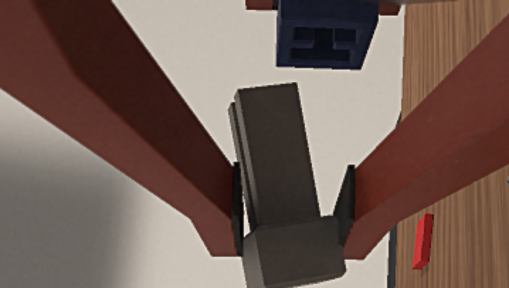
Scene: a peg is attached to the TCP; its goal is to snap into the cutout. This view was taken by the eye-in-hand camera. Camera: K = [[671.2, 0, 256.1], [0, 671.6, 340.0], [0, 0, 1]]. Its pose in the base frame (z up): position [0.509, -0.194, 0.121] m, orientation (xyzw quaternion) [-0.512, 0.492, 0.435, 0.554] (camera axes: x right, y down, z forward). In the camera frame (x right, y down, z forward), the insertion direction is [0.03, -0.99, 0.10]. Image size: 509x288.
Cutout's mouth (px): x=323, y=46
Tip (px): x=261, y=96
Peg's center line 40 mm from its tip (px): x=294, y=278
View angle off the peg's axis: 73.0°
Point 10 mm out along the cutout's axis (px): x=322, y=90
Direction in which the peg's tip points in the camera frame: [-0.18, -0.98, -0.05]
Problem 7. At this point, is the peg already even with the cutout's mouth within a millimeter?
No
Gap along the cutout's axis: 0.0124 m
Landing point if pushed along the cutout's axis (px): x=262, y=41
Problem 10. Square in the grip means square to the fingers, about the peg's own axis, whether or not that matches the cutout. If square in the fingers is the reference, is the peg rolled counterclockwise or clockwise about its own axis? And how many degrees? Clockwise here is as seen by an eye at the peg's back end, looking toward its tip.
Clockwise, 12.7°
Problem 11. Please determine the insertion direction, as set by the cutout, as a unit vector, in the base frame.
[0.99, 0.00, 0.11]
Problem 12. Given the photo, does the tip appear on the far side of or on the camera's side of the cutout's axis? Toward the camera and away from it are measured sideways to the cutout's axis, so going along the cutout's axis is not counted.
Camera's side
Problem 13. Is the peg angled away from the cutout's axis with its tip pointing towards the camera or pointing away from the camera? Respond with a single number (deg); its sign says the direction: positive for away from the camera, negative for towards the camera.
-8.8
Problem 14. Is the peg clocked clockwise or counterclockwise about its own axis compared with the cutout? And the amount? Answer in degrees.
Clockwise, 9.9°
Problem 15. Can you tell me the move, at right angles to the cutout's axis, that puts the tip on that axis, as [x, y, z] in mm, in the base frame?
[1.5, 1.0, -13.4]
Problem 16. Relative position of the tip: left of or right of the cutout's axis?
Left
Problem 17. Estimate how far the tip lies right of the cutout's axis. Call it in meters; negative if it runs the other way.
-0.0134
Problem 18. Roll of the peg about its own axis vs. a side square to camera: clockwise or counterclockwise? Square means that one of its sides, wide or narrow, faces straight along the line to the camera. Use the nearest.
Clockwise
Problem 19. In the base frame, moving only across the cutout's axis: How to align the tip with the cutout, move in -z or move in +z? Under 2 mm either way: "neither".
-z
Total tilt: 14.6°
